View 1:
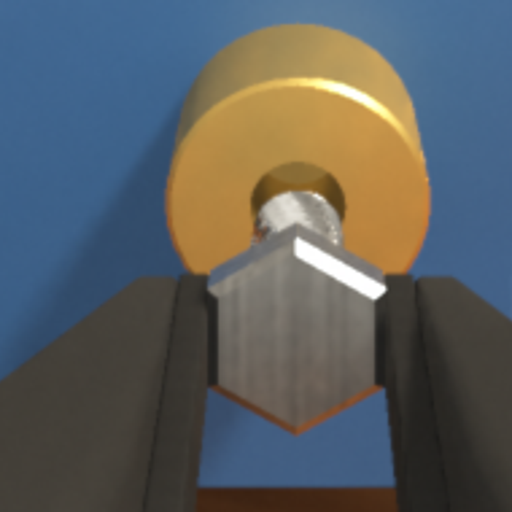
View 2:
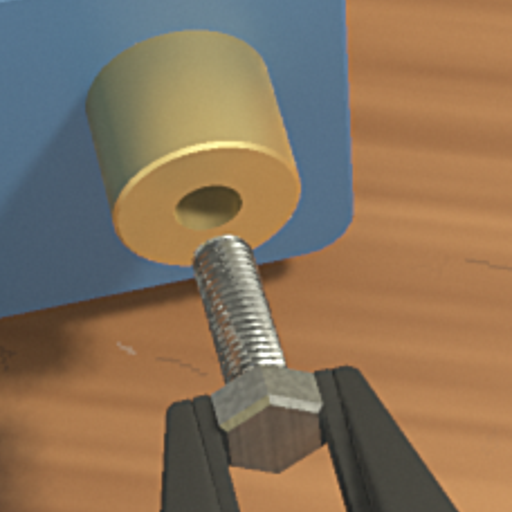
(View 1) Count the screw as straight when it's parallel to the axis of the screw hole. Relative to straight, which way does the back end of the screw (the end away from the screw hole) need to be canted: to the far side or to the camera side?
Far side

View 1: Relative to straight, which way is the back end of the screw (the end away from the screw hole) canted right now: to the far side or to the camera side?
Camera side

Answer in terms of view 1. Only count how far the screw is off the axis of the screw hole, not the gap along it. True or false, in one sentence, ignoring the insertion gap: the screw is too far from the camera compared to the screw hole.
False, it is not too far from the camera.
